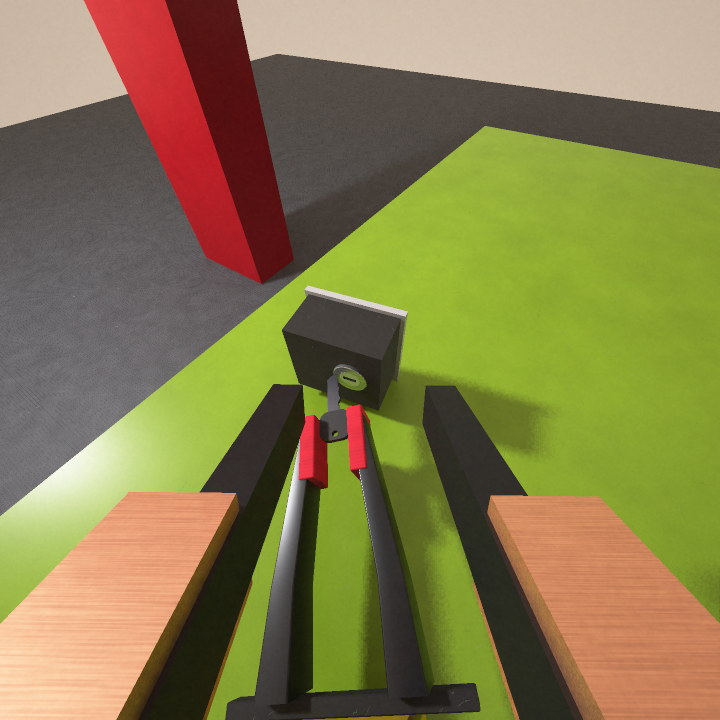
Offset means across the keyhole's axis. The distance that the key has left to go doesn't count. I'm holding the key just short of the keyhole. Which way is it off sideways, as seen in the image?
Left.

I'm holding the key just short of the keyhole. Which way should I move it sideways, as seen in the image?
Right.

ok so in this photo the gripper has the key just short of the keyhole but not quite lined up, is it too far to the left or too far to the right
too far to the left

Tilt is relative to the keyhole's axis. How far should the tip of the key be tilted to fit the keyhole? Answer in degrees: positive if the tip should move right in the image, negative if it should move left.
+24.9°

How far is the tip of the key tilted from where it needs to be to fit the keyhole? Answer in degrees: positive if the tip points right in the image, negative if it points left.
-24.9°

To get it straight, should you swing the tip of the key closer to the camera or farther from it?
closer

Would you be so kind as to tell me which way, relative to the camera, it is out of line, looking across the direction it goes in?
Away from the camera

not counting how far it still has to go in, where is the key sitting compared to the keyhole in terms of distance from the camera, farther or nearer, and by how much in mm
farther, 5.2 mm
